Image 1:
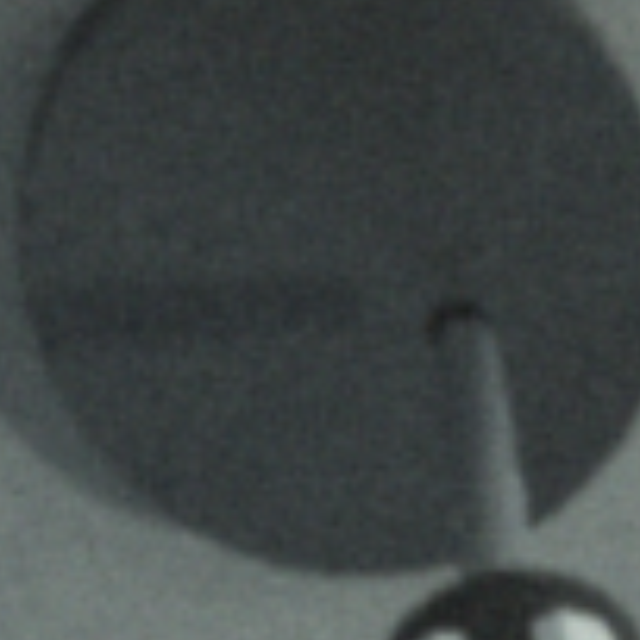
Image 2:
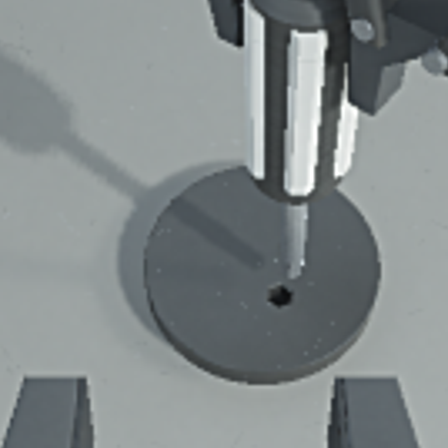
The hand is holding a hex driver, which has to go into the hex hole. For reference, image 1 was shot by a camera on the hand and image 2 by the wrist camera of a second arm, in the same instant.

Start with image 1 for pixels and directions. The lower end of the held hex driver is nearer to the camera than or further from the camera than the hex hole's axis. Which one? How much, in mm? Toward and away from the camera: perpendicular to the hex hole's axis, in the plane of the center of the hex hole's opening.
nearer, 4.1 mm
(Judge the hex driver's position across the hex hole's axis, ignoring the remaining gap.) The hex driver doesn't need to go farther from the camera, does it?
Yes, it does.
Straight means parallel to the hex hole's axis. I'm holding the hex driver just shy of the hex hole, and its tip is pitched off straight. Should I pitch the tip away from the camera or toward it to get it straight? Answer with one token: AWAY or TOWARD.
AWAY
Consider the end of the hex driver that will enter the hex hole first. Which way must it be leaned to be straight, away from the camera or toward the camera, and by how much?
Away from the camera, 2°
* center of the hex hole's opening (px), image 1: (456, 337)
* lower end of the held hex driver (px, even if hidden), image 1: (464, 344)
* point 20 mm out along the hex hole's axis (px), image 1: (472, 428)
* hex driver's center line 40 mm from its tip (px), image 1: (496, 568)
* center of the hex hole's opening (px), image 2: (279, 294)
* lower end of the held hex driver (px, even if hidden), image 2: (290, 269)
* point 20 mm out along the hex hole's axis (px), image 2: (283, 262)
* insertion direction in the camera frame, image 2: [0.01, 0.35, 0.94]
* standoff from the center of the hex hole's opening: 10.1 mm
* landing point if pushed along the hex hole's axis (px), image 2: (288, 285)
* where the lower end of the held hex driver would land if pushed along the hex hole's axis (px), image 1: (455, 300)
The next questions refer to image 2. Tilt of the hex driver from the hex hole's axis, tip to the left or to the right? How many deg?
right, 2°
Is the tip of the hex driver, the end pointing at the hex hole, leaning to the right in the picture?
Yes
